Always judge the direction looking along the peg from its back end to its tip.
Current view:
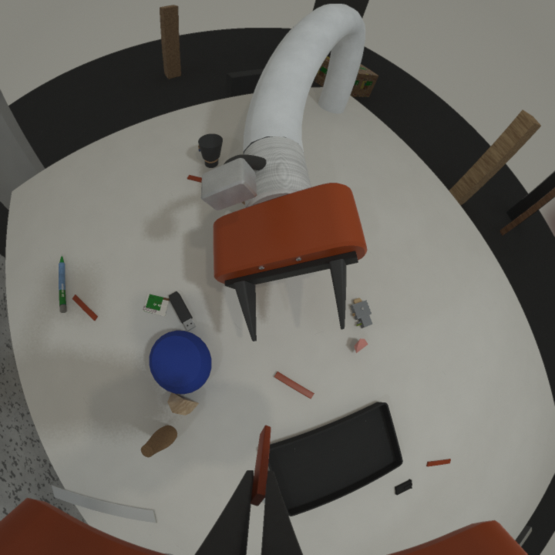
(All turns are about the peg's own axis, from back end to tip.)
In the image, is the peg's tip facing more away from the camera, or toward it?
Away

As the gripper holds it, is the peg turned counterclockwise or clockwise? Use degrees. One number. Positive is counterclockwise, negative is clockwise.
-25
